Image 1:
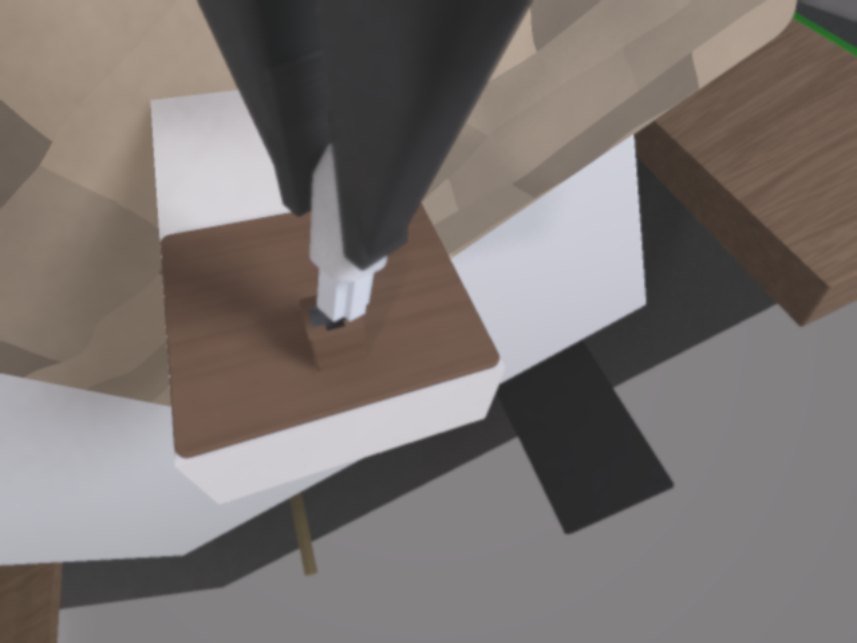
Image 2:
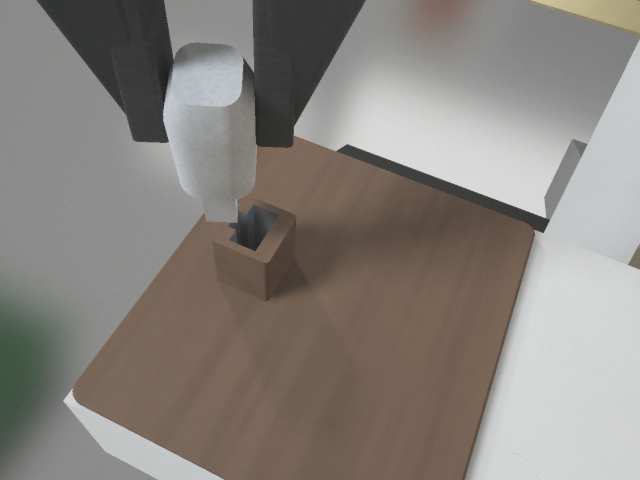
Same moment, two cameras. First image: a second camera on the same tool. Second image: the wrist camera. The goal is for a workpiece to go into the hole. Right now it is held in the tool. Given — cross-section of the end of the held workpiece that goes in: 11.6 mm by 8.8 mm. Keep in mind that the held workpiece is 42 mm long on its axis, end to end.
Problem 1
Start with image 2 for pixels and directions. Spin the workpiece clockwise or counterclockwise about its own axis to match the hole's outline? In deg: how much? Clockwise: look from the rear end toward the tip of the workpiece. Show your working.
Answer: Across its tip, its midline runs from x=203, y=197 to x=243, y=199
Matched to the hole, that would run from x=206, y=189 to x=241, y=207
So it's rolled about 26° counterclockwise
Answer: clockwise, 26 degrees
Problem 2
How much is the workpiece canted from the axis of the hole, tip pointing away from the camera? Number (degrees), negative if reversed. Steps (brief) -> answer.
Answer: If it were straight, the workpiece would be seen about 40° from end-on
It's seen about 27° from end-on
Its rear end leans 40 - 27 = 13° toward the camera, so its tip points away from the camera
Answer: 13
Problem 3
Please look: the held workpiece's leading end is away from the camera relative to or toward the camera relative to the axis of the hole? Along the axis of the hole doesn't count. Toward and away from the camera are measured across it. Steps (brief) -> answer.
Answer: Image 2: tip at x=223, y=198, hole at x=254, y=227
Image 1: tip at x=343, y=305, hole at x=331, y=312
Let g be the gap along the axis, d the offset away from image 2's camera, and s the offset to the right in image 2
s ≈ -6.4 mm
In image 2 it looks 6.5 mm out along the axis: 0.6 g + 0.8 d + 0.03 s = 6.5
In image 1 it looks 1.4 mm out along the axis: 0.59 g - 0.5 d + 0.63 s = 1.4
Solving: g = 10.0 mm, d = 0.9 mm
Answer: away
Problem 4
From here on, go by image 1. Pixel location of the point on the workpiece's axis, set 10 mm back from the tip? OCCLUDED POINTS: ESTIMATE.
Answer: x=346, y=276
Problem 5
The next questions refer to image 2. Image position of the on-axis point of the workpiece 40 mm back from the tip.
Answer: x=208, y=82
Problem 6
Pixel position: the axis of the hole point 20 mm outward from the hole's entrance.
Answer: x=252, y=168
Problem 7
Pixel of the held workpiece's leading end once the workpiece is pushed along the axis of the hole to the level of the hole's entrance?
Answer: x=226, y=225
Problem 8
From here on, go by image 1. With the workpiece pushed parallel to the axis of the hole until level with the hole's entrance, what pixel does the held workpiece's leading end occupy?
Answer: x=346, y=327
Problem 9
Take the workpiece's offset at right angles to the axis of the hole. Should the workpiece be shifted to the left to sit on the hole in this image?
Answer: Yes
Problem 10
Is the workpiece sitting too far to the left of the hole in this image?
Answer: No
